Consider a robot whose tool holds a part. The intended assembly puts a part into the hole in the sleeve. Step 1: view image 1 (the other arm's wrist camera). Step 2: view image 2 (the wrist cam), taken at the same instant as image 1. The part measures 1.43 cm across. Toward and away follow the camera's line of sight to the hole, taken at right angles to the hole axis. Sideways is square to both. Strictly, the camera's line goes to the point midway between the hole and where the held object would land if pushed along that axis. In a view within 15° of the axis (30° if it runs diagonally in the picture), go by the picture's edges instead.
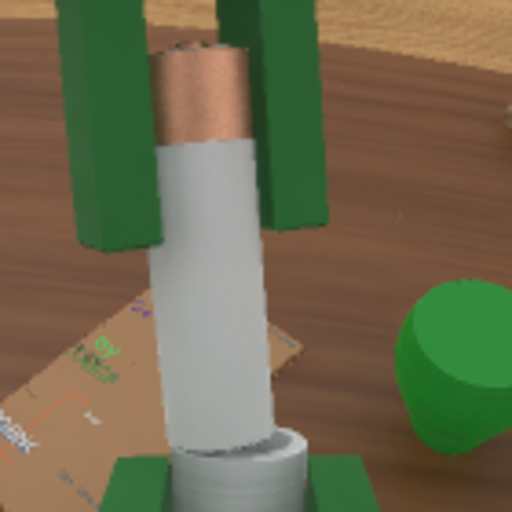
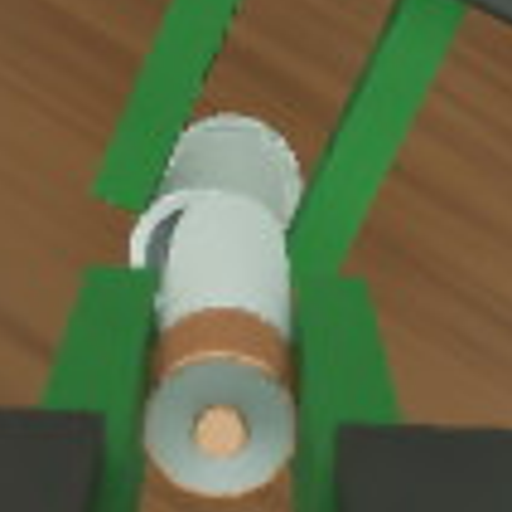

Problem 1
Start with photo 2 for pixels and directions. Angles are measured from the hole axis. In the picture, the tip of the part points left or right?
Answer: left
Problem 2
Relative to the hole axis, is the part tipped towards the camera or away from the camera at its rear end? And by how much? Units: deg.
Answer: towards, 2.7°
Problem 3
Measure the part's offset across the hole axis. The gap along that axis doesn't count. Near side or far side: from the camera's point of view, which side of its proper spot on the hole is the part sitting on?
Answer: Near side
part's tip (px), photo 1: [220, 435]
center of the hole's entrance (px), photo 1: [238, 439]
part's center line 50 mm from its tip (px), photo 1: [188, 53]
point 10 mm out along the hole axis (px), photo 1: [238, 368]
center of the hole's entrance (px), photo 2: [200, 261]
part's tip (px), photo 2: [228, 247]
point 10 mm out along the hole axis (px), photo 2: [190, 289]
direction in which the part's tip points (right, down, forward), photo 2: [-0.07, -0.38, 0.92]
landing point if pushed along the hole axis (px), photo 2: [229, 243]
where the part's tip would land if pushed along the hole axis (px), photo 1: [220, 447]
